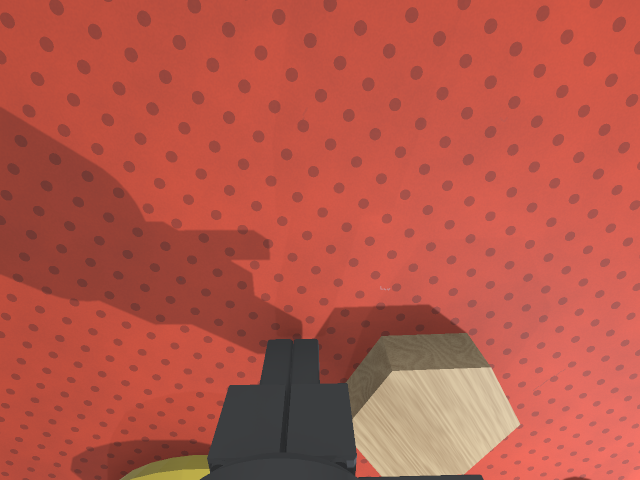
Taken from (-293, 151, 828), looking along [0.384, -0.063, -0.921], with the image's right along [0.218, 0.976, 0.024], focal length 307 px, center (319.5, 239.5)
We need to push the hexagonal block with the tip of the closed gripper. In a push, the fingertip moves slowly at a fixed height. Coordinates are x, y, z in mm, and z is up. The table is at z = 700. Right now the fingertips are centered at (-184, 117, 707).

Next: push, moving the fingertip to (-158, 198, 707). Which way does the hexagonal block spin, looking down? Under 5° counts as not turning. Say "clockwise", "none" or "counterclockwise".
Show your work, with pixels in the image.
The push goes from (293, 355) to (457, 365).
In the image, it goes mostly right.
The center of mass is at (423, 407). Projected to the push's height, it's at (421, 400).
The push's line passes above the center of mass.
Pushing right, above the center of mass, turns it clockwise.
Answer: clockwise

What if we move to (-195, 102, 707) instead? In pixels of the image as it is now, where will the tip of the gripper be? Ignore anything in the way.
(260, 344)
